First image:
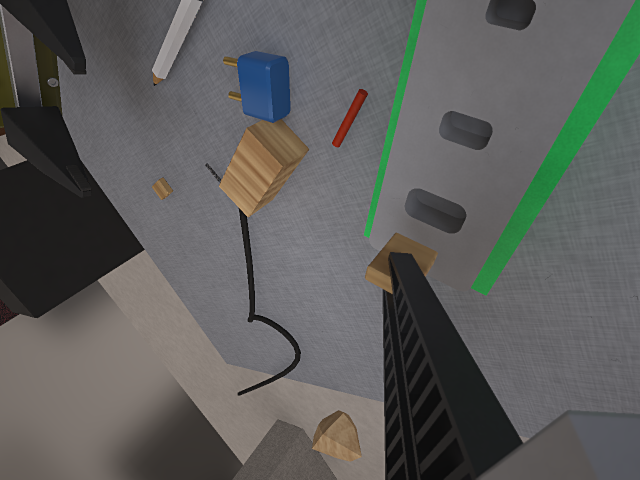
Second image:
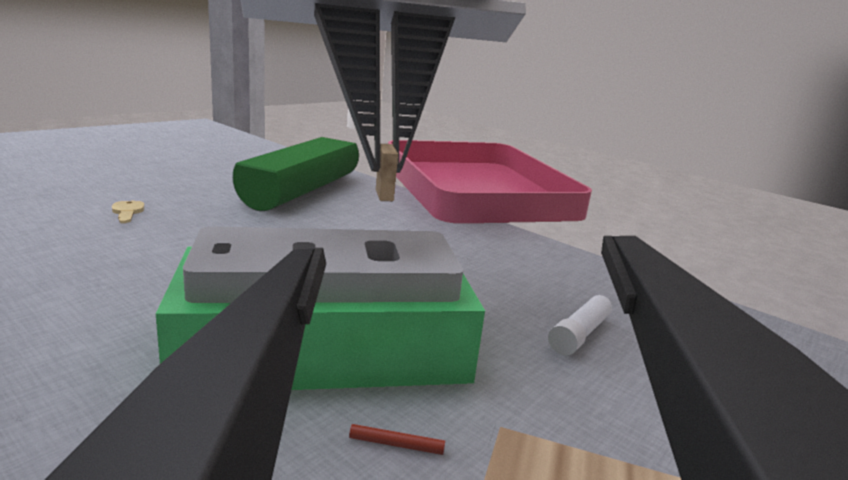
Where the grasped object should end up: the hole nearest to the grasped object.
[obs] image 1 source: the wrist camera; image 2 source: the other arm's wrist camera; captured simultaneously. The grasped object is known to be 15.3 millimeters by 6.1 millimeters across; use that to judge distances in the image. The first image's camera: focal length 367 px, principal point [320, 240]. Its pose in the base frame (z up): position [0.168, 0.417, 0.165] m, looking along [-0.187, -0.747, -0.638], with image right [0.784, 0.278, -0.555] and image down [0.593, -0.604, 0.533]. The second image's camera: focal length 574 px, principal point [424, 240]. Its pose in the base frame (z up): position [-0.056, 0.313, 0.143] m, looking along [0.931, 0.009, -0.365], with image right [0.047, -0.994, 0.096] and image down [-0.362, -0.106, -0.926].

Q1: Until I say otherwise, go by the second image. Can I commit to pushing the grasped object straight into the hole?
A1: Yes. It's lined up and straight, so guide it straight in.
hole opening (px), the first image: [434, 211]
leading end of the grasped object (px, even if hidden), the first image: [414, 247]
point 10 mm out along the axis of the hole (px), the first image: [424, 224]
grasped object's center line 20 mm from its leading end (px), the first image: [388, 284]
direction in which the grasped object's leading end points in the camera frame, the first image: [0.56, -0.53, 0.64]
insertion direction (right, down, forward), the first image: [0.56, -0.53, 0.64]
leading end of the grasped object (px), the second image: [384, 196]
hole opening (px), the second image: [381, 250]
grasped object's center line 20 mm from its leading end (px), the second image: [388, 148]
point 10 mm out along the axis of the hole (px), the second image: [383, 228]
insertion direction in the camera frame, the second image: [-0.10, 0.93, 0.37]
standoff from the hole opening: 24 mm
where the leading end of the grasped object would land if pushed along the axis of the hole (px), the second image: [380, 248]
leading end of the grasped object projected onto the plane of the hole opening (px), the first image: [439, 212]
